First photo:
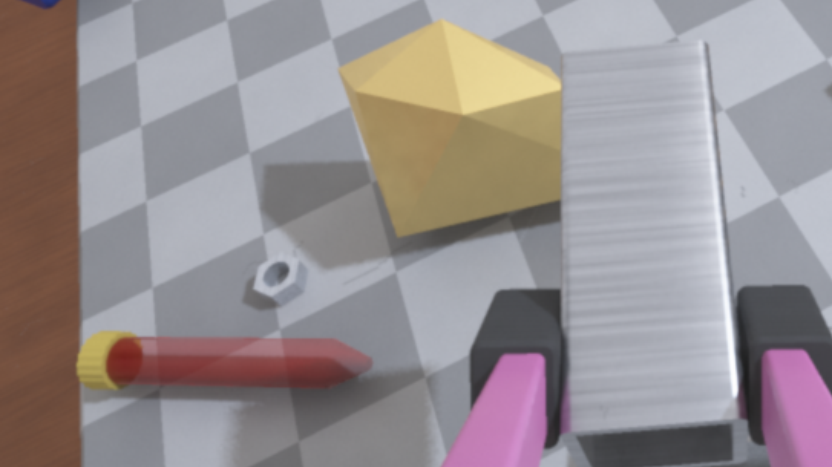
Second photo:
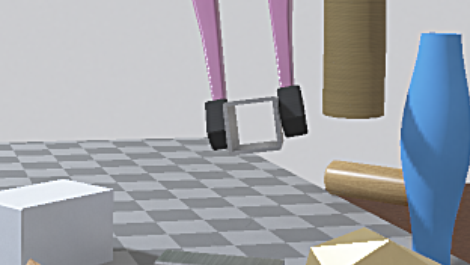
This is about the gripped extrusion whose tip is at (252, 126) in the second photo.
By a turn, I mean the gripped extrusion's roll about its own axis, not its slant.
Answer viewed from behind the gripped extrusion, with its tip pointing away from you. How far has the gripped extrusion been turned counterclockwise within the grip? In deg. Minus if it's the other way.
3.8
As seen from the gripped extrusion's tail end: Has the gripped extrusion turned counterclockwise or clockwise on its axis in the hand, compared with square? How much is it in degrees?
3.8 degrees counterclockwise
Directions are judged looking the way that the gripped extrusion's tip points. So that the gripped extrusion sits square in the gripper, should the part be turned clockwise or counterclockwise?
clockwise
